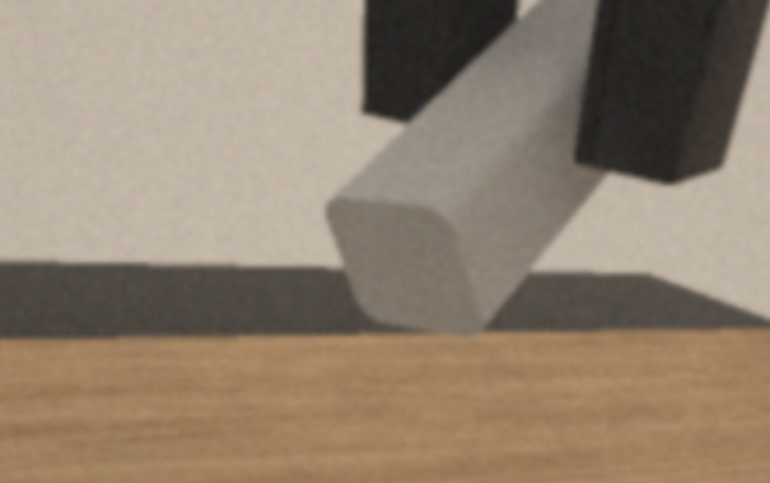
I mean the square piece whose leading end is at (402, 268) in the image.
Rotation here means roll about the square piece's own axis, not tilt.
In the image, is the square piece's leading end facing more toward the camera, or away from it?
Toward
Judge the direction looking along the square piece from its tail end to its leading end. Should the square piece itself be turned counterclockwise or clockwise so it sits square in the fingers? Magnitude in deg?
9.2 degrees counterclockwise
